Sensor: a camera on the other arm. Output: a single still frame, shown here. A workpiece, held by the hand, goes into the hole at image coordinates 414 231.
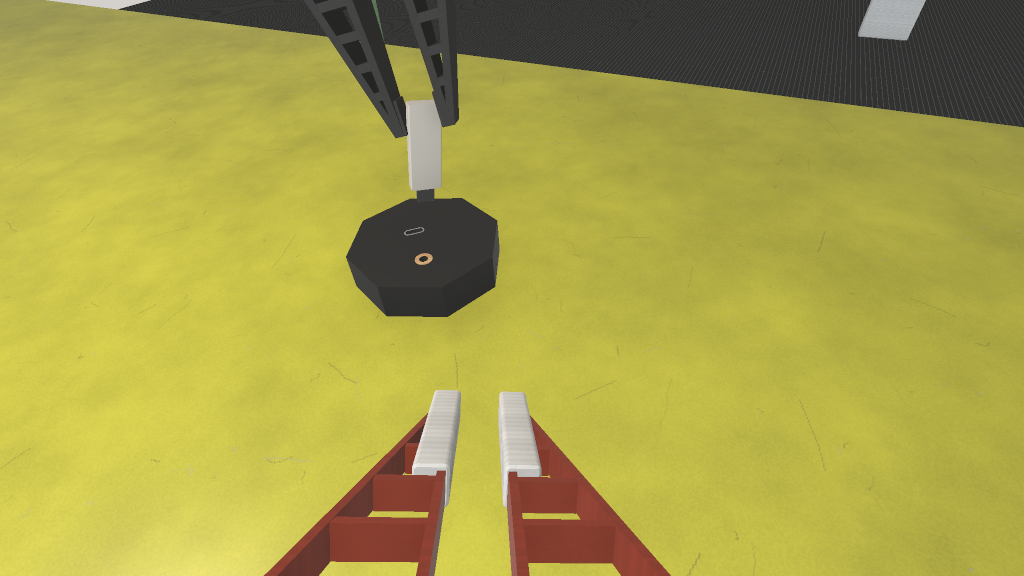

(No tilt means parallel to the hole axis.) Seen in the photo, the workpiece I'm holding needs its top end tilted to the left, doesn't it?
Yes

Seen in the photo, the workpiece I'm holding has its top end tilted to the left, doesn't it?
No

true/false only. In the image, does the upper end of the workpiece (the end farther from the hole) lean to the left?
false

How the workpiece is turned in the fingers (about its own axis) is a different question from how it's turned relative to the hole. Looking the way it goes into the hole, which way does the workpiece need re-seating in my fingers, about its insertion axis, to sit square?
Clockwise

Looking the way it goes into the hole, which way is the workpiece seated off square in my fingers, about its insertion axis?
Counterclockwise

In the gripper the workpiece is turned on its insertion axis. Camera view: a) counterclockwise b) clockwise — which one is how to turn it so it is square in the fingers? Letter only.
b

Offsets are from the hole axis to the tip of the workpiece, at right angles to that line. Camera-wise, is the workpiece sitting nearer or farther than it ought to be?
nearer

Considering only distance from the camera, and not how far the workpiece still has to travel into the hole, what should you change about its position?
Move it farther from the camera

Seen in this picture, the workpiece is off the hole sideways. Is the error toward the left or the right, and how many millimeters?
Toward the right, 8 mm

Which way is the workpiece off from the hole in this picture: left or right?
right
